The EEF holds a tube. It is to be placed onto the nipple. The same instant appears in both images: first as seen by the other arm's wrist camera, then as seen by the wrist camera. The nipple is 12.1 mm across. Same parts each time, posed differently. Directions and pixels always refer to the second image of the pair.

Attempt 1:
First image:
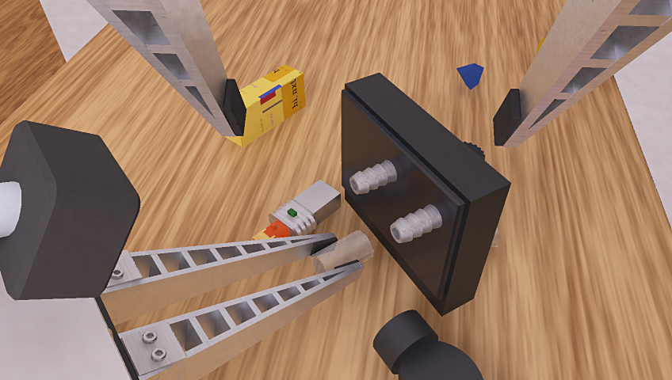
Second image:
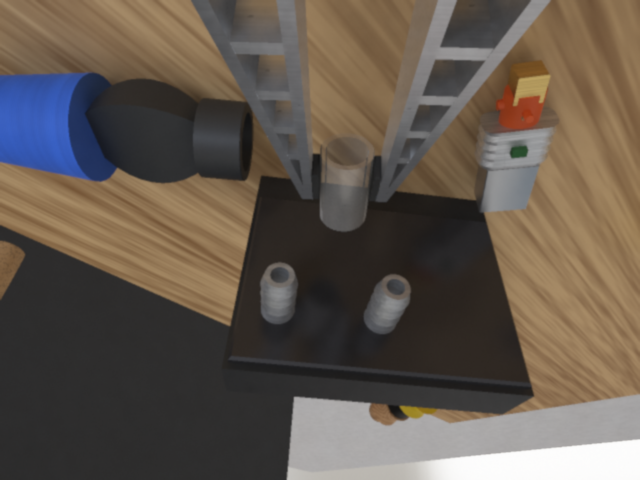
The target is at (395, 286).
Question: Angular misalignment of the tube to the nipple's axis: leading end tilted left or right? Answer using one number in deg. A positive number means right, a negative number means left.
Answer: 6
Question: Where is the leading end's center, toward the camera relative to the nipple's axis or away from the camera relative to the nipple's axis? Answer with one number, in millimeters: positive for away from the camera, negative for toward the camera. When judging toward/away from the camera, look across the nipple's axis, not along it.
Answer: 18
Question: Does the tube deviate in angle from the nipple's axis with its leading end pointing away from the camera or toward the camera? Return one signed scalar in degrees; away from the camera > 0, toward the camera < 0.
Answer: 3
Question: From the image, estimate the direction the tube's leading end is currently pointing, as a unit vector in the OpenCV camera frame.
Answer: [0.00, 0.60, 0.80]

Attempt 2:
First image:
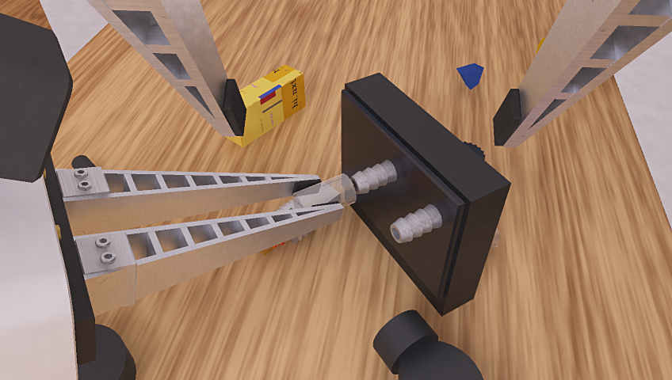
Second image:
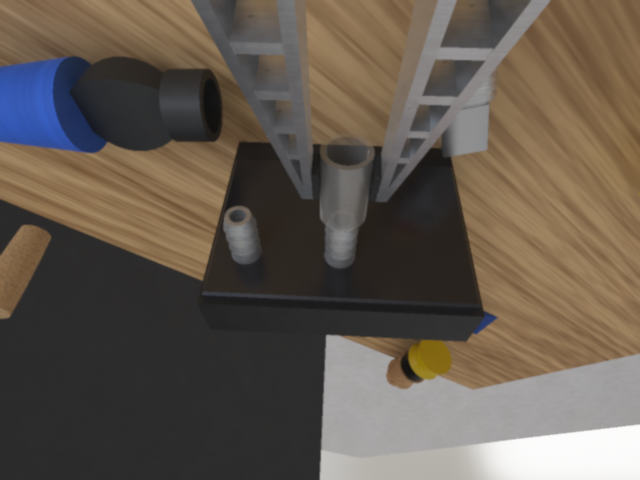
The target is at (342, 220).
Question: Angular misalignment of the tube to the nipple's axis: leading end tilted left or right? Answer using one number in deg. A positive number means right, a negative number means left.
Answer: 0
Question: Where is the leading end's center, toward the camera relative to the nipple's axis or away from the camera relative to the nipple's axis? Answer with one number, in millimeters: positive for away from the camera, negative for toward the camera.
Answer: 0
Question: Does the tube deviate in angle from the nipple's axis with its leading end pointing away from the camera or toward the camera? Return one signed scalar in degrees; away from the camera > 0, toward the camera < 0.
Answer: 0
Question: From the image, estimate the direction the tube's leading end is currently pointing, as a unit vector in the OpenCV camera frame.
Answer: [0.00, 0.60, 0.80]

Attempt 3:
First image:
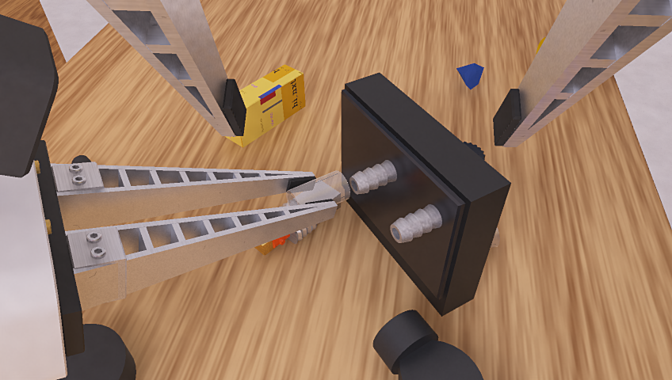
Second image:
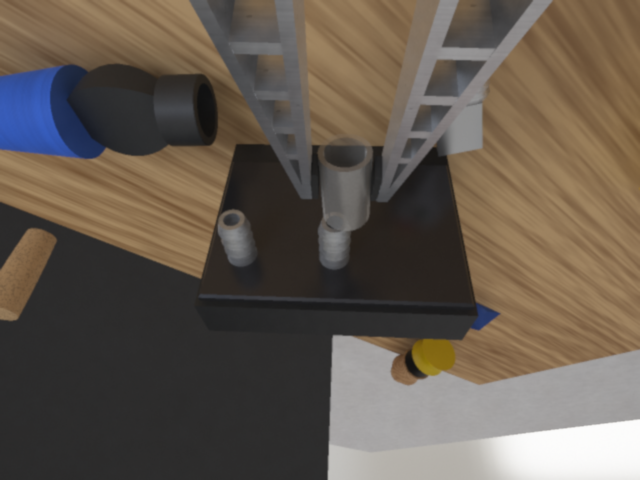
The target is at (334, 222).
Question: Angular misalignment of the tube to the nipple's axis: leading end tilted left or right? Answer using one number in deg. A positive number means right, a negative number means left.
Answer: 2
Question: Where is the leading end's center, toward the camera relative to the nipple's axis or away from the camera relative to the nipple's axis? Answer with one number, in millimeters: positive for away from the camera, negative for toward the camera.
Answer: 0
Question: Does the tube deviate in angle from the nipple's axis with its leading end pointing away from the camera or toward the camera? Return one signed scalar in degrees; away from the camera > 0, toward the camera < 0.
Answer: 1
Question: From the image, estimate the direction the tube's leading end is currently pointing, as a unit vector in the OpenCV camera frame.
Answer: [0.07, 0.57, 0.82]
